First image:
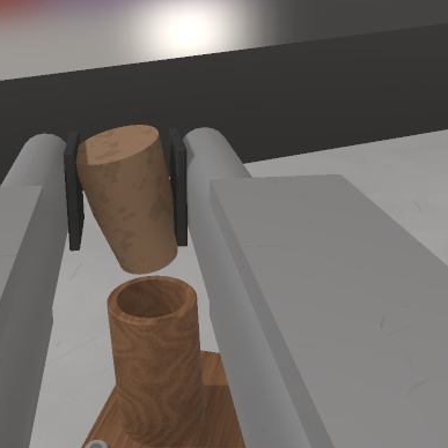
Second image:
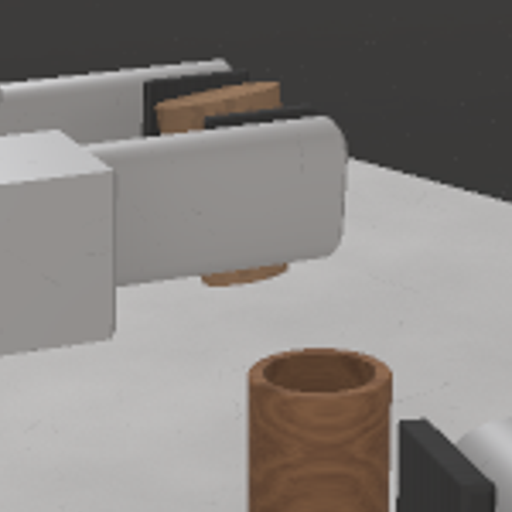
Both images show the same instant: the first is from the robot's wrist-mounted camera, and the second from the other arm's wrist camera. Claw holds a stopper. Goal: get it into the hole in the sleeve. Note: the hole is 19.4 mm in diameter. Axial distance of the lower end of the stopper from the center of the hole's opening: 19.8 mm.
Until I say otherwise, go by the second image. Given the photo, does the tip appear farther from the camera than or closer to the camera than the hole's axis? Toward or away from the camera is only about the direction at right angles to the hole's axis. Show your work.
The second image: tip at (245,275), hole at (319,372)
The first image: tip at (148,256), hole at (151,297)
Let g be the gap along the axis, d the offset away from the second image's camera, and s the offset to the right in the second image
s ≈ -12.4 mm
In the second image it looks 16.1 mm out along the axis: 0.93 g + 0.36 d + 0.01 s = 16.1
In the first image it looks 0.2 mm across the axis (right is positive): -0.9 d + 0.44 s = 0.2
Solving: g = 19.9 mm, d = -6.3 mm
Answer: Closer

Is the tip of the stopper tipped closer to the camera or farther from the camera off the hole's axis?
Closer

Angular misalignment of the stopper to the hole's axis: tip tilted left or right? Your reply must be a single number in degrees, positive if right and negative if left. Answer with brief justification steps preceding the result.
Tip at (245,275)
30 mm back along its center line: (216,96)
If it were straight, that would be at (244,97)
The difference has a component of 28.0 px left
At about 6.23 px/mm, that's 28.0 / 6.23 = 4.5 mm
Its top leans asin(4.5 / 30) = 9° that way, so its tip points right
Answer: 9
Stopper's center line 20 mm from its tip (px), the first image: (126,183)
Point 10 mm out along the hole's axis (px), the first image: (148,264)
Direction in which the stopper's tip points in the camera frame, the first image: [0.27, 0.90, 0.35]
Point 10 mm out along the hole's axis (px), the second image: (319,317)
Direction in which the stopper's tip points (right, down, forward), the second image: [0.19, 0.95, 0.26]
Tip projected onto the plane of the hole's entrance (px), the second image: (246,386)
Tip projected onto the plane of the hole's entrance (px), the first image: (155,327)

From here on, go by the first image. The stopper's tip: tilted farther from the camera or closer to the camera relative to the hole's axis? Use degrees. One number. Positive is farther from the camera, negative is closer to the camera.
5

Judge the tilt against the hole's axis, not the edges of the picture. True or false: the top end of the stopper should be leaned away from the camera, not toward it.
True

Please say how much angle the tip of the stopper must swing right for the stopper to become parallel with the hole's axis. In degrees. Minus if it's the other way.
-10

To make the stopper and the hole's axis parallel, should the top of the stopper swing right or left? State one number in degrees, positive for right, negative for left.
10
